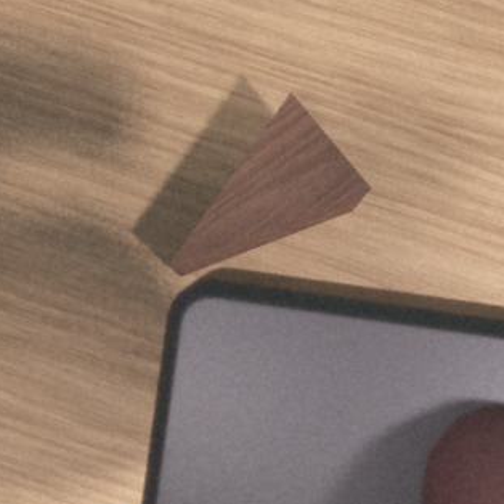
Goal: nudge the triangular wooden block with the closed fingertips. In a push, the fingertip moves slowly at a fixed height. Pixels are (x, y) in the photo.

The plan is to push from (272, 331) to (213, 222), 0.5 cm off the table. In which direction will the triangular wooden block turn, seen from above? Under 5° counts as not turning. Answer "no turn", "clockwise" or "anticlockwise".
clockwise
